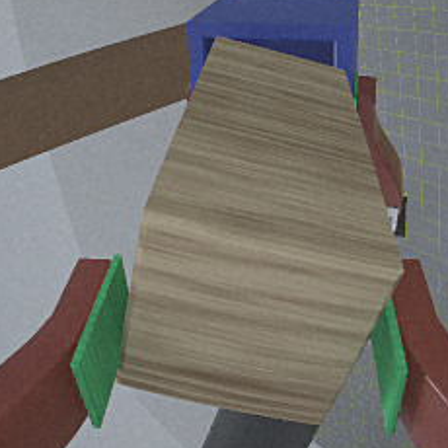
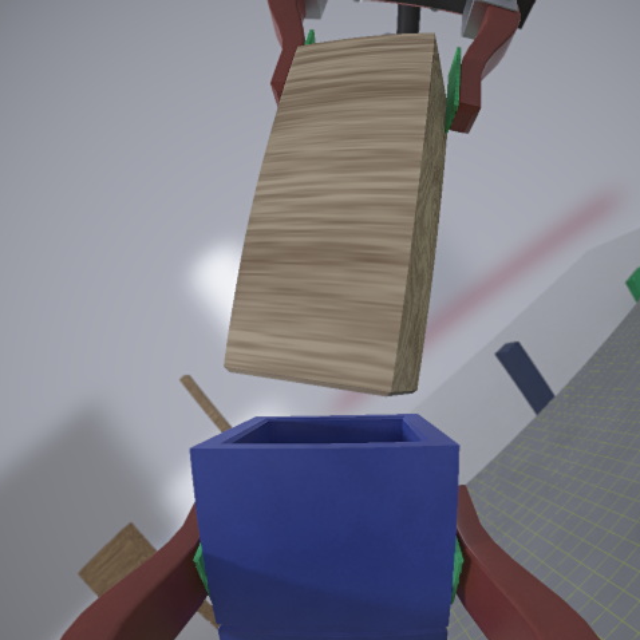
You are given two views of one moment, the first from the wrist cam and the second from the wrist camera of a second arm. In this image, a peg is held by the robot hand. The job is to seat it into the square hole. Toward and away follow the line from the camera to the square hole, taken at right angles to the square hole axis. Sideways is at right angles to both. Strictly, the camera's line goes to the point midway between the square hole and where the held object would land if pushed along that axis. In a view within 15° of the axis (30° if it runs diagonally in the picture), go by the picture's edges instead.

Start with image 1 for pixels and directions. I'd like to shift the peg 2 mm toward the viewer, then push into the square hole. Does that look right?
Not yet. That move goes the wrong way. Tilt the peg's tail end 8 degrees to the left and 4 degrees away from the viewer, pivoting on its tip. Roll it 16 degrees anticlockwise, as seen from its tail end. Shift the peg 2 mm away from the viewer. Then slide it straight in.

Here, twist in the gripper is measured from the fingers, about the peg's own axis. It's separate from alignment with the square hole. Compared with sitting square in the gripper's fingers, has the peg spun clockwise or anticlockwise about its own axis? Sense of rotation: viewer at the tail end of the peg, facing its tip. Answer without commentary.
Clockwise
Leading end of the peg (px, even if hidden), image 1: (264, 110)
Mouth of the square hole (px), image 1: (269, 101)
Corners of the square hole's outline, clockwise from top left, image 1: (204, 39), (334, 42), (331, 162), (212, 154)
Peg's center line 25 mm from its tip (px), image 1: (261, 143)
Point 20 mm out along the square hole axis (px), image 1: (257, 124)
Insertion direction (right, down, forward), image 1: [0.18, -0.42, 0.89]
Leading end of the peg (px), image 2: (330, 383)
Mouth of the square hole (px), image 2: (329, 427)
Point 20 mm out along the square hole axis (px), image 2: (328, 353)
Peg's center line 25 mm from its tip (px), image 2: (343, 294)
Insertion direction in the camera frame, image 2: [0.02, 1.00, 0.08]
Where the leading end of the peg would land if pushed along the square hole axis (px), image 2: (331, 426)
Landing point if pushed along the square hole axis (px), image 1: (270, 97)

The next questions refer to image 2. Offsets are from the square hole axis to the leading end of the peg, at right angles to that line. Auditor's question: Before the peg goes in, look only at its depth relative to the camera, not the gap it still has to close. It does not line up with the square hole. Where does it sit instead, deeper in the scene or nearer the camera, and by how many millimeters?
Deeper in the scene, 1 mm

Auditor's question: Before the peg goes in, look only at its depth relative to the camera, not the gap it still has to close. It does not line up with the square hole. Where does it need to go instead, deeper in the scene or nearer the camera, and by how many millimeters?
Nearer the camera, 1 mm
